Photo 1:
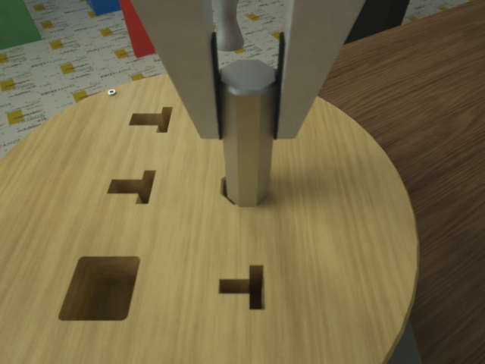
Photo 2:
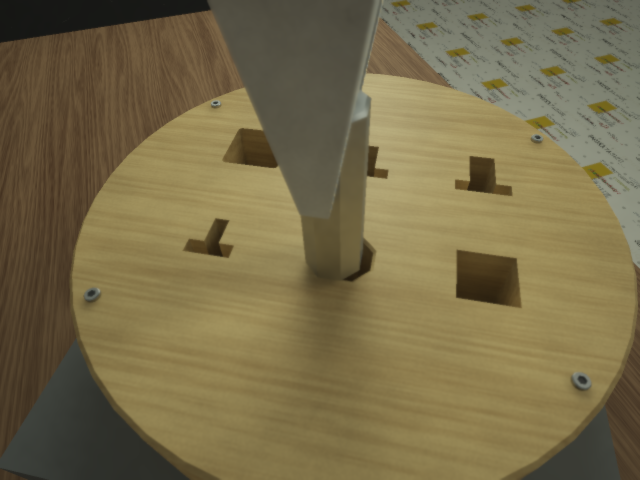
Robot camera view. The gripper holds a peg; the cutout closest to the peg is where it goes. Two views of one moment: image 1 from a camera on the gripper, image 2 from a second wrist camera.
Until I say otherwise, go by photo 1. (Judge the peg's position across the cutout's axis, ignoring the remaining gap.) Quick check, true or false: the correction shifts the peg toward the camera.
False

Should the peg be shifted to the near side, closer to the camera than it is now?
No

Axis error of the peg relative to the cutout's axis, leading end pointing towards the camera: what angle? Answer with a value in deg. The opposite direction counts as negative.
-1
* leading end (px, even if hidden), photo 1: [247, 191]
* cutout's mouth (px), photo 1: [242, 186]
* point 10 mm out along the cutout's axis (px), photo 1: [242, 172]
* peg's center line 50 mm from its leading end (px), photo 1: [248, 101]
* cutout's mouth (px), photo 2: [345, 255]
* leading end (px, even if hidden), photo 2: [334, 259]
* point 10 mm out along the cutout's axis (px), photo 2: [345, 236]
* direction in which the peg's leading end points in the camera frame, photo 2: [0.03, 0.64, 0.77]
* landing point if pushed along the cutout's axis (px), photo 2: [334, 259]
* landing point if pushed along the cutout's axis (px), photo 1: [247, 191]
